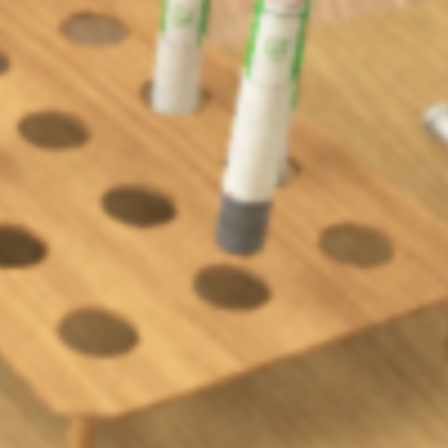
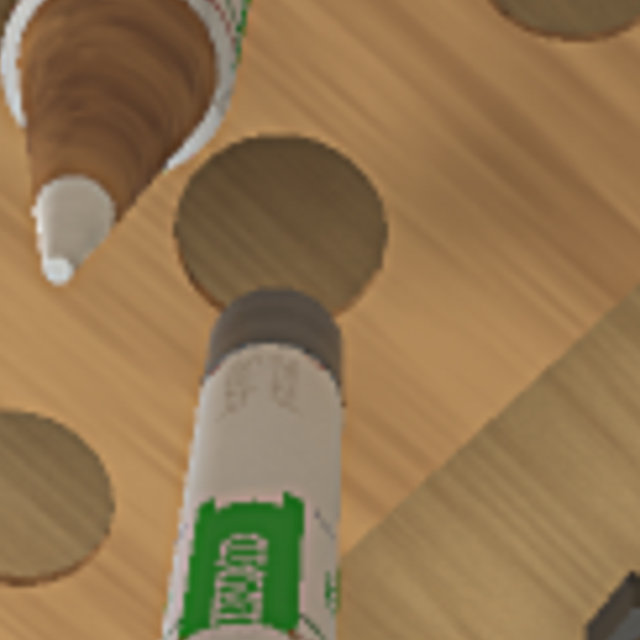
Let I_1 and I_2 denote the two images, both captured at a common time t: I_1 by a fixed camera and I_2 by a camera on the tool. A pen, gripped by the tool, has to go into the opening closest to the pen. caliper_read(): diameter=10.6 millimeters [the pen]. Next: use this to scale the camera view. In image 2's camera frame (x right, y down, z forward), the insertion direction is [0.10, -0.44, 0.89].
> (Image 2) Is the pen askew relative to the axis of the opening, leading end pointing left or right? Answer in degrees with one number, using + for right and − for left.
-1
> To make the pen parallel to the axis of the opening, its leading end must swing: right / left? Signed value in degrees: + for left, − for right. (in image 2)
-1
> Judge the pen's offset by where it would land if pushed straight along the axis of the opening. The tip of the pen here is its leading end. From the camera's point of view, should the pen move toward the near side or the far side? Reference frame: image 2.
Toward the near side.
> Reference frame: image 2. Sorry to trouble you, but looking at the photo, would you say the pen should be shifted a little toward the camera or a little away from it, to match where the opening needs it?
toward
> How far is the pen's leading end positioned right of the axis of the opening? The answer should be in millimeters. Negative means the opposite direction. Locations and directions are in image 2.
0.8
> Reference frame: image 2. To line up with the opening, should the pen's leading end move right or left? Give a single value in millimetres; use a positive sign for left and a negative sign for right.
0.8
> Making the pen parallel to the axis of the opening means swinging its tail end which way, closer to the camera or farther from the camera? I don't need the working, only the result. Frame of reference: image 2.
Farther
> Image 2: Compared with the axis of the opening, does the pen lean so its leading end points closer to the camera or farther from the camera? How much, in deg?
Farther, 6°
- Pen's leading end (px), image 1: (238, 246)
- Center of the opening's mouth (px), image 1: (232, 287)
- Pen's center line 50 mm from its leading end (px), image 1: (278, 29)
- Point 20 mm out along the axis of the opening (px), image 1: (244, 209)
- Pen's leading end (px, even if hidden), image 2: (276, 347)
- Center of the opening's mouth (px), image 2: (280, 233)
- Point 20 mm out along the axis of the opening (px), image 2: (266, 343)
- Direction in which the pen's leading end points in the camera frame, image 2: [0.08, -0.34, 0.93]
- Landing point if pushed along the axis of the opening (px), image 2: (285, 276)
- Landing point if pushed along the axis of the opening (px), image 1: (231, 297)
